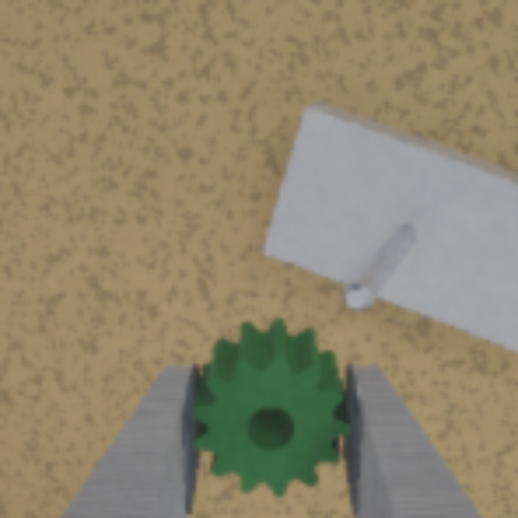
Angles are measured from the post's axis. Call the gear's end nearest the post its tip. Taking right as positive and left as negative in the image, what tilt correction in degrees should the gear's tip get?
18°

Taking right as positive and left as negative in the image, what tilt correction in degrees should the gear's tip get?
18°

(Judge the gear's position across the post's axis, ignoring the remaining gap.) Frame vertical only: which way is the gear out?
Toward the top

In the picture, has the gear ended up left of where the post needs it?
Yes

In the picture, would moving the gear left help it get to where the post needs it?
No

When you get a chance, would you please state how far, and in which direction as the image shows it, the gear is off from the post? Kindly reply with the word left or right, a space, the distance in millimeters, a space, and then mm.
left 1 mm
